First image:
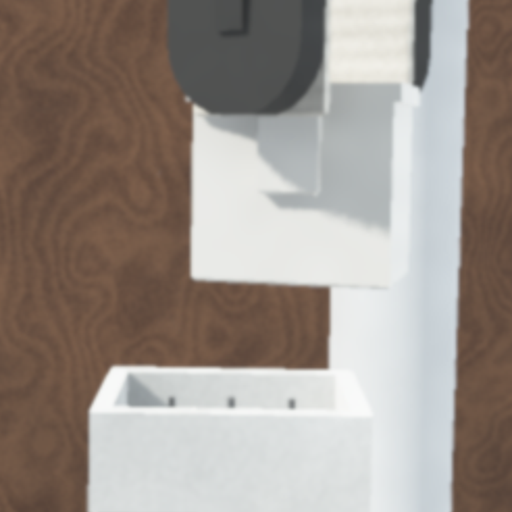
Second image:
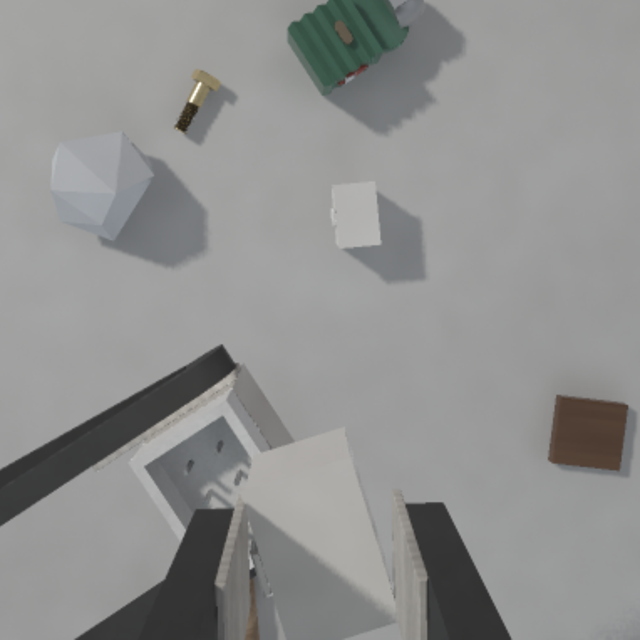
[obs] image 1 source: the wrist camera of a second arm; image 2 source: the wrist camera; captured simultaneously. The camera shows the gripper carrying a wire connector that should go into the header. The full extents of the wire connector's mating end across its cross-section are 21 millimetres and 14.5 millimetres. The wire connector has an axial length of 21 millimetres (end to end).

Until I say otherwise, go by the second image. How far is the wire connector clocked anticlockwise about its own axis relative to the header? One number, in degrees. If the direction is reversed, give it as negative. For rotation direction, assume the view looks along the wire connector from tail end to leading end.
-16
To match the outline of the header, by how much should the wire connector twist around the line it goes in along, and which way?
Anticlockwise, 16°.
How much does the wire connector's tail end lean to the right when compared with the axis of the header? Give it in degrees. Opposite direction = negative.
0
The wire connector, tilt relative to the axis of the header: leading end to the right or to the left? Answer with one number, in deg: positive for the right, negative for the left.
0
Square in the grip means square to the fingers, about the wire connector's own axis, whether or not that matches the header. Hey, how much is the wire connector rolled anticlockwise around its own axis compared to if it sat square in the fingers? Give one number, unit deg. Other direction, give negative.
16
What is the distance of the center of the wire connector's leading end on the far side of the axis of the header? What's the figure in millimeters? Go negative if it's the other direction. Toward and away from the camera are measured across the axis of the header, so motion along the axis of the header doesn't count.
-4.2
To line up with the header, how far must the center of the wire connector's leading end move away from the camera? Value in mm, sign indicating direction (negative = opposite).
4.2
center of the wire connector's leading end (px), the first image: (303,276)
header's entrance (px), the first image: (231,389)
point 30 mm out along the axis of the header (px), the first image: (237,80)
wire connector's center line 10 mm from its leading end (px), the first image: (305,185)
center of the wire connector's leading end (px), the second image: (319,506)
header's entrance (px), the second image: (220,496)
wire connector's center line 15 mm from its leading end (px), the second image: (320,540)
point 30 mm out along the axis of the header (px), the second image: (195,568)
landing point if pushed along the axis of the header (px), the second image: (319,487)
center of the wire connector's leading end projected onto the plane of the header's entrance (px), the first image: (301,360)
